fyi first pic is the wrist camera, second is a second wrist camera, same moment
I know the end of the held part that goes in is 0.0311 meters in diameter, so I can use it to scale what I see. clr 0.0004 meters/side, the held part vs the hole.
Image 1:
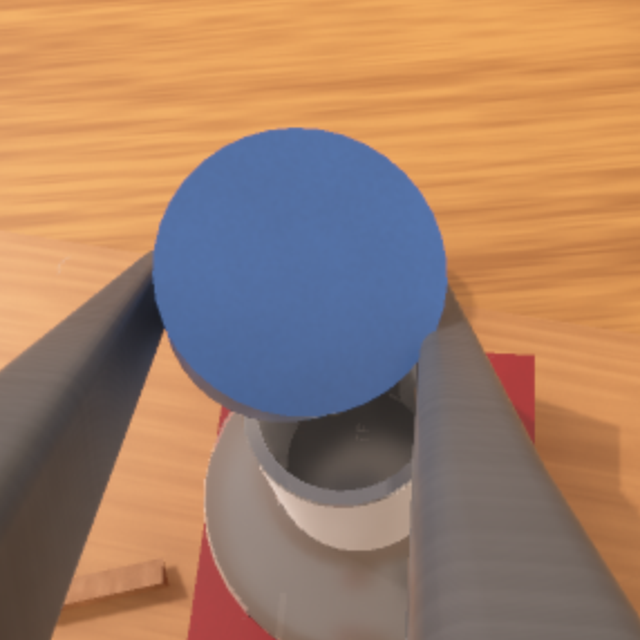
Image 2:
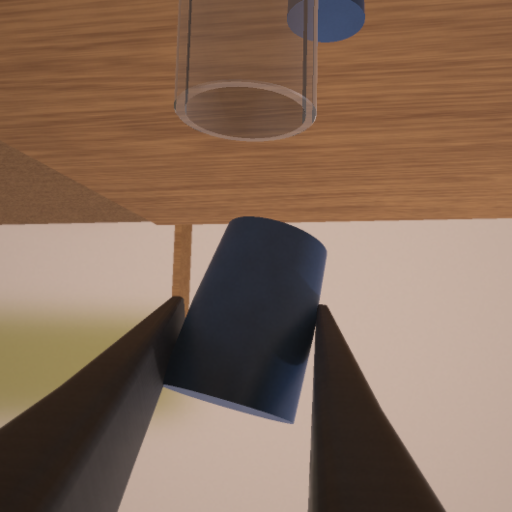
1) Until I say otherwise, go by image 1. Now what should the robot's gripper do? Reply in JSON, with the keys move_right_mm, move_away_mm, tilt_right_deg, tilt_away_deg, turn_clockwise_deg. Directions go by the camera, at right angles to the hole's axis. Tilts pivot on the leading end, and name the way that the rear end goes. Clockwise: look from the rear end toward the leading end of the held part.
{"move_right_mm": 8.2, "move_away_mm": -3.8, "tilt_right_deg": -9, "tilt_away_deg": 16, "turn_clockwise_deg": 0}
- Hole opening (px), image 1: (345, 401)
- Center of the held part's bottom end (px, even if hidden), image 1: (269, 328)
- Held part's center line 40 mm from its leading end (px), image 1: (300, 272)
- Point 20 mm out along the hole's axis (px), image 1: (335, 364)
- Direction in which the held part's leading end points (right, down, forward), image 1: [-0.20, 0.25, 0.95]
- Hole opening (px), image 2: (246, 115)
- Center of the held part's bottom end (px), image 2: (277, 241)
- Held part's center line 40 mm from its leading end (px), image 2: (230, 392)
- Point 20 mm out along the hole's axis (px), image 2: (243, 188)
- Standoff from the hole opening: 33.9 mm
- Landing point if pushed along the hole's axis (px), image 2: (280, 116)
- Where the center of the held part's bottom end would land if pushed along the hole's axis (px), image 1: (295, 396)
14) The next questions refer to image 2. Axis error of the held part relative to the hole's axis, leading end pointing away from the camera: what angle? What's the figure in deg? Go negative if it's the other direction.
10
